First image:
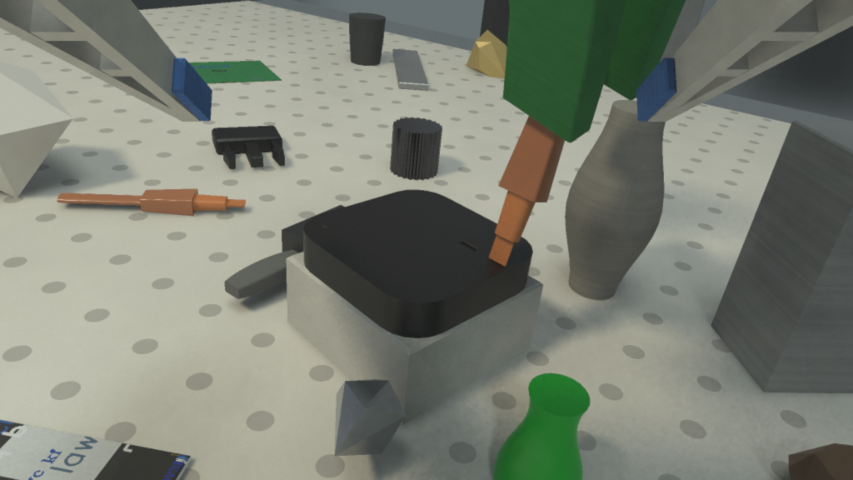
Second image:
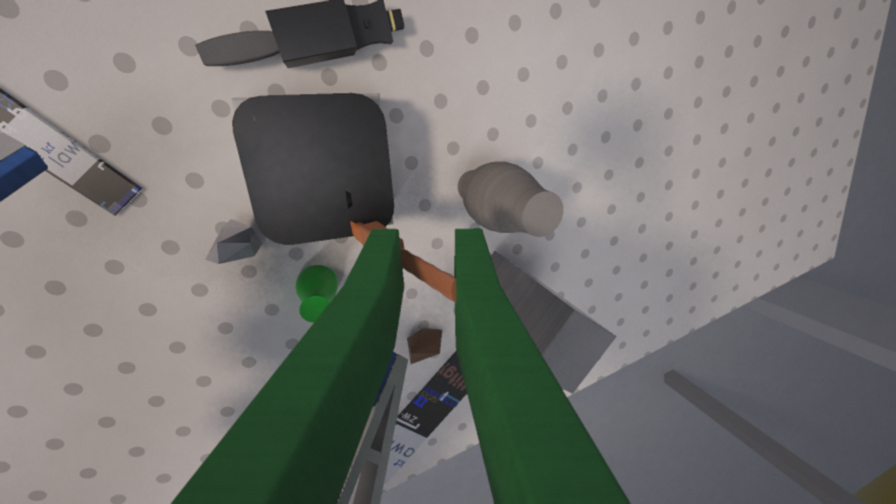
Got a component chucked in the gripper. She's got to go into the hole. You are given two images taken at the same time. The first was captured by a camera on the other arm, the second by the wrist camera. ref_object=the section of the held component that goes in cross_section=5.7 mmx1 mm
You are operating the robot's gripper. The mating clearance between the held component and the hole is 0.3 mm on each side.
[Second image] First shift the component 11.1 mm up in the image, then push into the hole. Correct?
No. Swing the component's back end 16° left, pivoting on its tip. Roll it 3° clockwise, as seen from its back end. Then make that move, and guide it straight in.
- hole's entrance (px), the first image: [468, 245]
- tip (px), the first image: [497, 261]
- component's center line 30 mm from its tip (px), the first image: [536, 155]
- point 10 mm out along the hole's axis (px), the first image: [473, 213]
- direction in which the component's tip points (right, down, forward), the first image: [-0.29, 0.91, 0.29]
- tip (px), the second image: [352, 227]
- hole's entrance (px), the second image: [349, 199]
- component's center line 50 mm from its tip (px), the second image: [414, 265]
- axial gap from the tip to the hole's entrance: 0.3 mm
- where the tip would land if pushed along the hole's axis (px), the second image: [352, 227]
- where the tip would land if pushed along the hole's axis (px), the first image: [497, 262]
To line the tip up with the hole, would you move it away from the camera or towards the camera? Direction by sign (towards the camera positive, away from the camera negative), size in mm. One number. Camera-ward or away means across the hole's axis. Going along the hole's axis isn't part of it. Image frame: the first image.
-7.0
